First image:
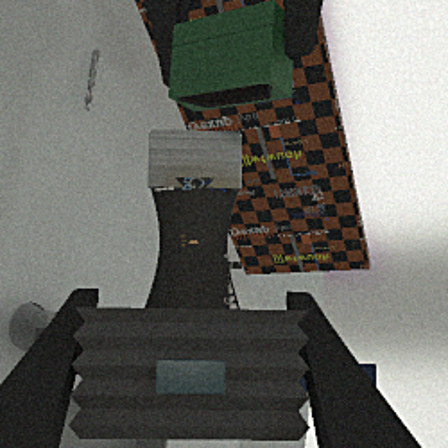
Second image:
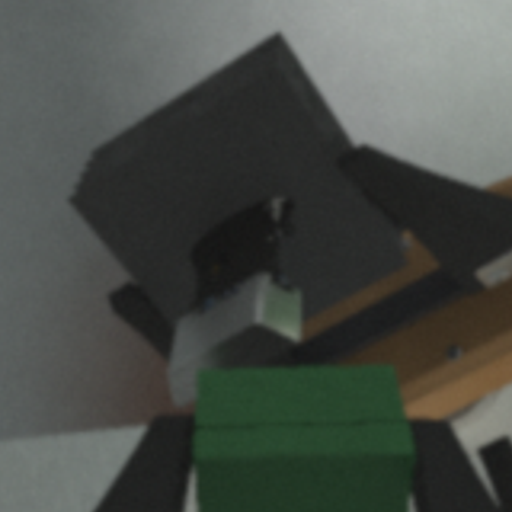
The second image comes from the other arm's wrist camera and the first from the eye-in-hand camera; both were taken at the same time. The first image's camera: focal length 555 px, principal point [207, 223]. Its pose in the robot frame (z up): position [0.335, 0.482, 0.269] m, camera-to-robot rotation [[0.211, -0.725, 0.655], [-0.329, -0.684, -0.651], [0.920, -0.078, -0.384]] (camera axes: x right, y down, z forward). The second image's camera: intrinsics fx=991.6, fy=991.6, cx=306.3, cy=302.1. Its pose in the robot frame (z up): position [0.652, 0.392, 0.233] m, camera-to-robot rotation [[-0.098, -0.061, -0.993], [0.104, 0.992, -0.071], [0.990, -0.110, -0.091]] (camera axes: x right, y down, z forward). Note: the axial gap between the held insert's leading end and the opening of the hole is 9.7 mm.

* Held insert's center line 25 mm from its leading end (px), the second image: [233, 295]
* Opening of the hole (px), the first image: [228, 97]
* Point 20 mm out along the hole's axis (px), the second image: [290, 340]
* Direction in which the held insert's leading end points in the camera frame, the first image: [0.01, -0.99, 0.17]
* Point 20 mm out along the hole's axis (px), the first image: [224, 162]
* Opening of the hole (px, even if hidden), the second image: [295, 400]
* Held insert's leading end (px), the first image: [195, 134]
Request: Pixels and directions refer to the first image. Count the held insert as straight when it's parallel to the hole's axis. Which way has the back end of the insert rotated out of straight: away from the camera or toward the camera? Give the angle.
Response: Toward the camera, 2.4°
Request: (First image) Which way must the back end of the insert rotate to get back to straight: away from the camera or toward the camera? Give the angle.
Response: Away from the camera, 2.4°
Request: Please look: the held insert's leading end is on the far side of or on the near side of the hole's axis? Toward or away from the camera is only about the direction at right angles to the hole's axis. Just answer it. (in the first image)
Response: Far side
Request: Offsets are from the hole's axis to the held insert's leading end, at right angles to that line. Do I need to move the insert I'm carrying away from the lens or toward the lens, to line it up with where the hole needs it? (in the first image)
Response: I need to move it toward the lens.
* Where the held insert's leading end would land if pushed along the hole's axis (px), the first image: [197, 105]
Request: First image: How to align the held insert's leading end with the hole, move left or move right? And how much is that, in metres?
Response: 0.0094 m right
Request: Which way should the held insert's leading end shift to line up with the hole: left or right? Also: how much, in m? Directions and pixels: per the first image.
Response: 0.0094 m right
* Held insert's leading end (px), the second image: [225, 361]
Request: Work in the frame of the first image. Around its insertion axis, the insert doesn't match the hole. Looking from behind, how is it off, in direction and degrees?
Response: Clockwise by 33.5°
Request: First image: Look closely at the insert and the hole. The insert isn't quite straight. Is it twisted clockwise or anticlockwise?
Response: clockwise
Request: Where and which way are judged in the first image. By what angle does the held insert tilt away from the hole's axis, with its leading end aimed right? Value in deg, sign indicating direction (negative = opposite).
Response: -2.8
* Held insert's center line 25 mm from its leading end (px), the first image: [194, 212]
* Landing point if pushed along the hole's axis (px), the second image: [225, 392]
